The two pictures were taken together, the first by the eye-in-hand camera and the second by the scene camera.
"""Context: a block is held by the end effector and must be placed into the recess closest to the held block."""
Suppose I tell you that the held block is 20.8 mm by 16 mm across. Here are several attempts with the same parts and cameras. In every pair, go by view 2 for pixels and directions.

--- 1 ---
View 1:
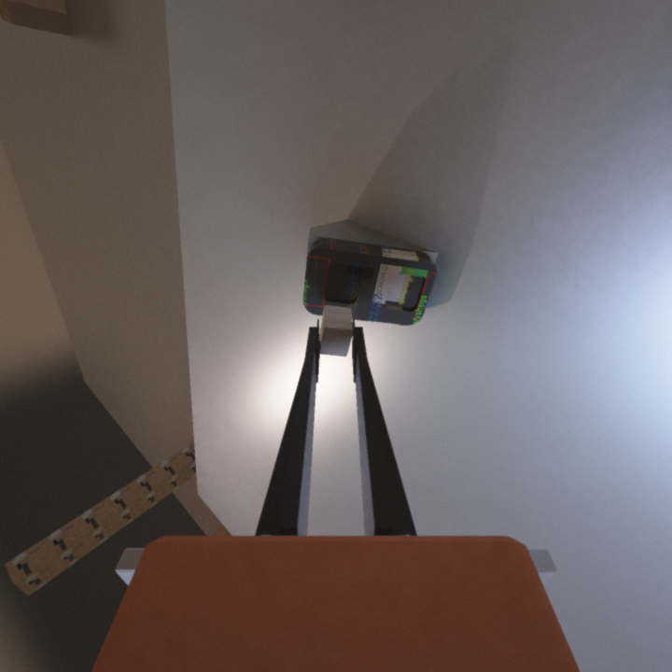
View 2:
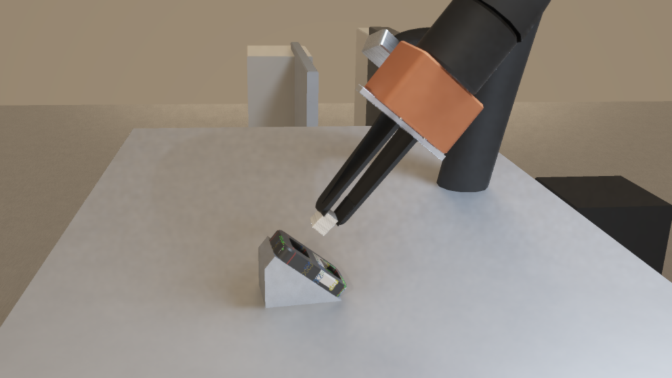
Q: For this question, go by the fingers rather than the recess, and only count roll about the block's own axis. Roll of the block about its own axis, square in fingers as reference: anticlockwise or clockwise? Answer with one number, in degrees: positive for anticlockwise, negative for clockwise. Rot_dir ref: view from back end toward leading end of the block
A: -9

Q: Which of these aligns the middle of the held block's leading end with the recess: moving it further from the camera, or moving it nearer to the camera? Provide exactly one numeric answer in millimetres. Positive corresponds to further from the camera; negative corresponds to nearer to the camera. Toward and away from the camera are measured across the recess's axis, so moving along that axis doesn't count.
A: 10

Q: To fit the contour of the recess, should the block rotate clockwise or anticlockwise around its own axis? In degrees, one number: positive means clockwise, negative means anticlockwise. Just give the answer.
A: -1
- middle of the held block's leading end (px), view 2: (316, 227)

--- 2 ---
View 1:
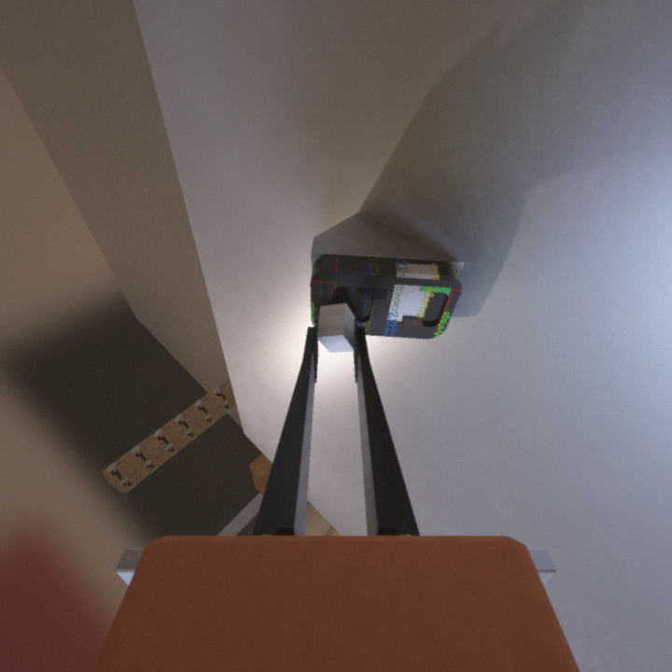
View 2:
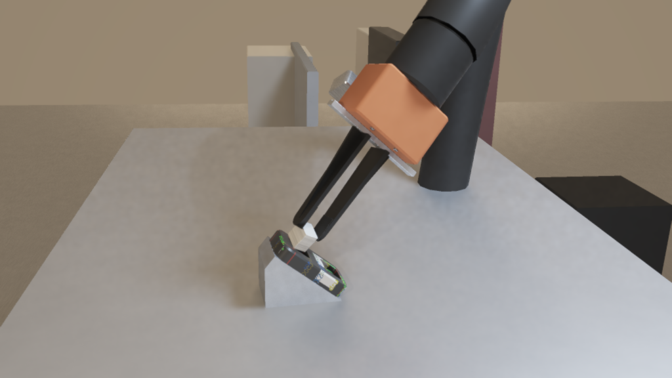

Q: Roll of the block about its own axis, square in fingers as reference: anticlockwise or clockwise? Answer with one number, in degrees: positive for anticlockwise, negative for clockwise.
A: 20

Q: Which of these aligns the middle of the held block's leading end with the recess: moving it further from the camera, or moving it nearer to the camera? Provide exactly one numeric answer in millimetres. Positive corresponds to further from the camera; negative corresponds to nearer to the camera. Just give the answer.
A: 6

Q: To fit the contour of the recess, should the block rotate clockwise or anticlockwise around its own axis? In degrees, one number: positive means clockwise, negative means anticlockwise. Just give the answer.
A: 21
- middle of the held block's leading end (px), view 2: (296, 242)

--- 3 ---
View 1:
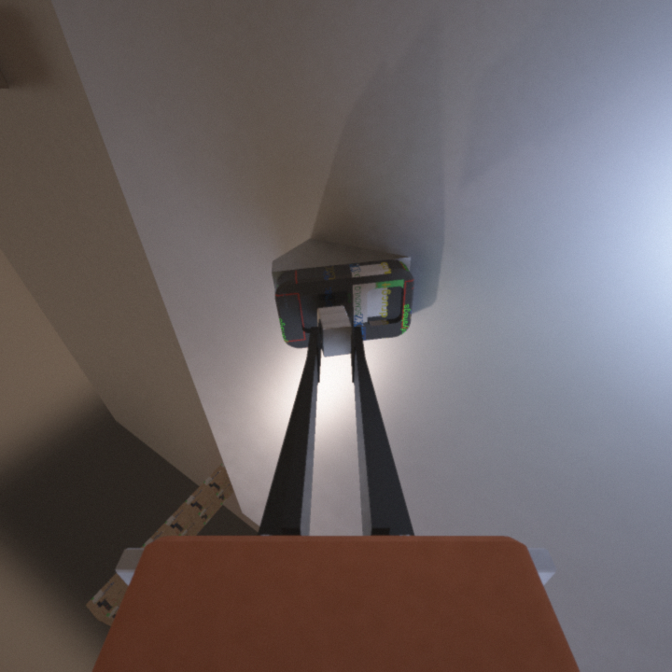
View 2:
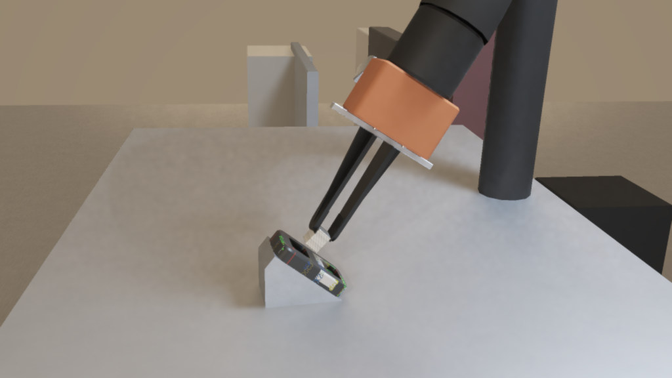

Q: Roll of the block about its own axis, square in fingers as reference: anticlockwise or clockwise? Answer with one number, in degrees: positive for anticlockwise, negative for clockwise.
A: 0

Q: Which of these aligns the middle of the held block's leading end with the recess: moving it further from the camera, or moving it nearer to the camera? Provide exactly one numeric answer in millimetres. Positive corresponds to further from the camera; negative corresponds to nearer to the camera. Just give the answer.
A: -2

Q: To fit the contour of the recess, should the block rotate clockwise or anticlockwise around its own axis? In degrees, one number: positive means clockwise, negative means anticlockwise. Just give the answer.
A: -4
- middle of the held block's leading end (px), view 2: (309, 244)

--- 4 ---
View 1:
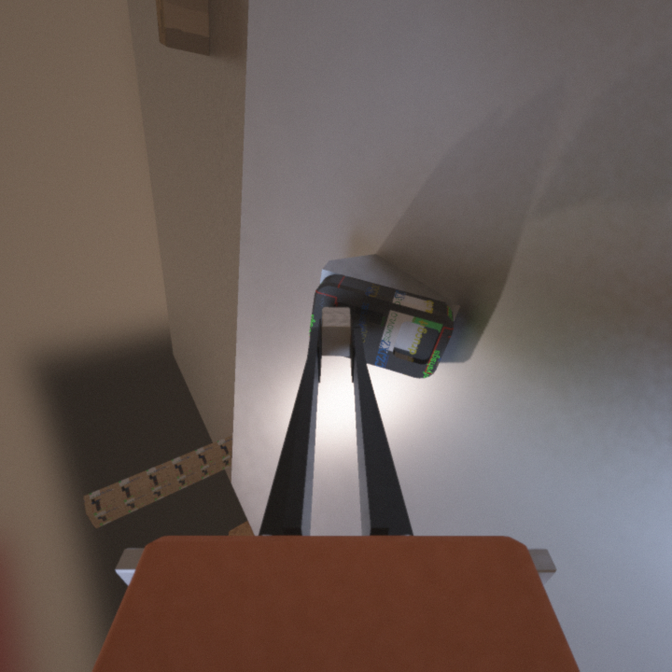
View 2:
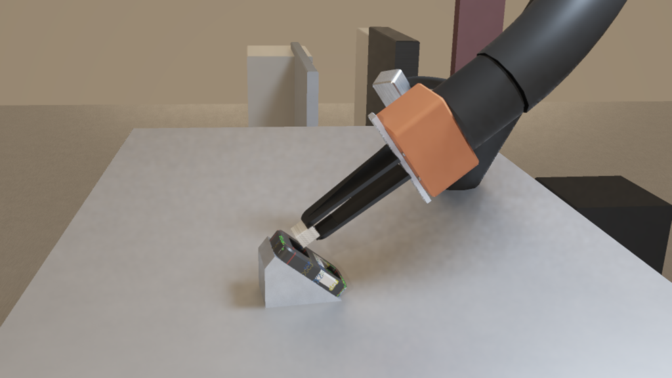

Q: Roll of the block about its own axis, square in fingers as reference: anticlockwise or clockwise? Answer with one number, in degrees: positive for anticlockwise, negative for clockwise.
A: -1

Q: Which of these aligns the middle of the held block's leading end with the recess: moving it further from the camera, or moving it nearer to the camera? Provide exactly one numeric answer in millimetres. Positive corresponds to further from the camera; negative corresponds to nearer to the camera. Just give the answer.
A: 0

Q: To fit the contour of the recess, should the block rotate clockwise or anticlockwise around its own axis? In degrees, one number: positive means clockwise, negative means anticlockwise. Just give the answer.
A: 8
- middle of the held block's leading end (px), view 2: (296, 238)

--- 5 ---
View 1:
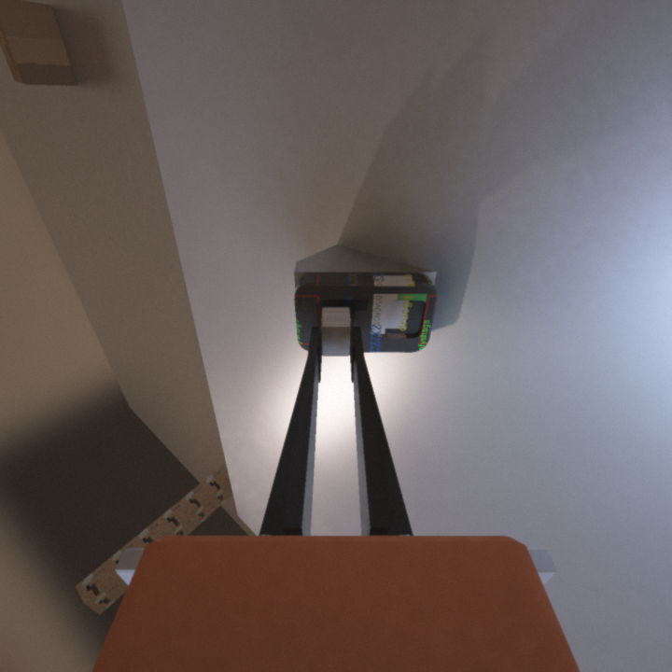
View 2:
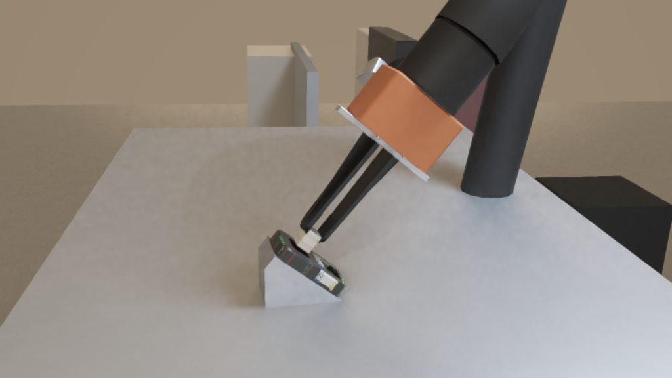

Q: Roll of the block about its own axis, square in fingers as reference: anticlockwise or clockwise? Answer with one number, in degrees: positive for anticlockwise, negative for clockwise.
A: 0

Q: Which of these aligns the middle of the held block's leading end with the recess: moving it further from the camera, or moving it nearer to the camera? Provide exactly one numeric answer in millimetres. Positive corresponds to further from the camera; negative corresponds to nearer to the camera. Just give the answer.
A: 0

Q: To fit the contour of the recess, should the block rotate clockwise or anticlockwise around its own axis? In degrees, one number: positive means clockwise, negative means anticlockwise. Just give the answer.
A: 0
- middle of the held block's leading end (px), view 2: (300, 245)
